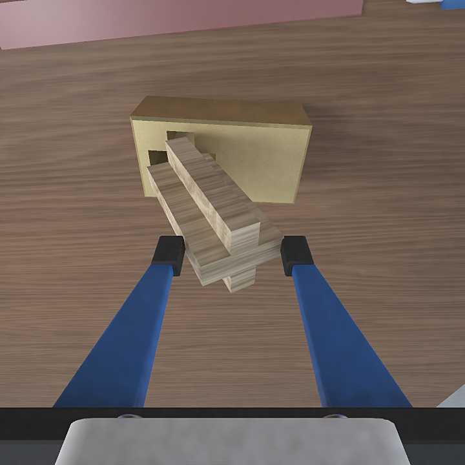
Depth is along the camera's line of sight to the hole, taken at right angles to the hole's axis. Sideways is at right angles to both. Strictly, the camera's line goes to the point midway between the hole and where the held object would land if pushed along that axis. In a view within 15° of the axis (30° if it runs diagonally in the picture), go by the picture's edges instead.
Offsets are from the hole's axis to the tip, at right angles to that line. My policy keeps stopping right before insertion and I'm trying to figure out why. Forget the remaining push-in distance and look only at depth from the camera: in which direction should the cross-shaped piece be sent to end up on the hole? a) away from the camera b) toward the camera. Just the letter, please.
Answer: a
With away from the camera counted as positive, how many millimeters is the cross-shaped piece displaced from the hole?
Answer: -2 mm
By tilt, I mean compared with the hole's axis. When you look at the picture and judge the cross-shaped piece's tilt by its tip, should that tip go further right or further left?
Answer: The tip should go further right.
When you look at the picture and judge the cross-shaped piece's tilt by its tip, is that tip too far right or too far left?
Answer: The tip is too far left.
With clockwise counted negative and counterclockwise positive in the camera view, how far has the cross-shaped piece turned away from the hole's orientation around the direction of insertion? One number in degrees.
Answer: +3°
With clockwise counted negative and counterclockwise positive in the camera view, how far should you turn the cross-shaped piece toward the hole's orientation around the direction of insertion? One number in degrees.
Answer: -3°
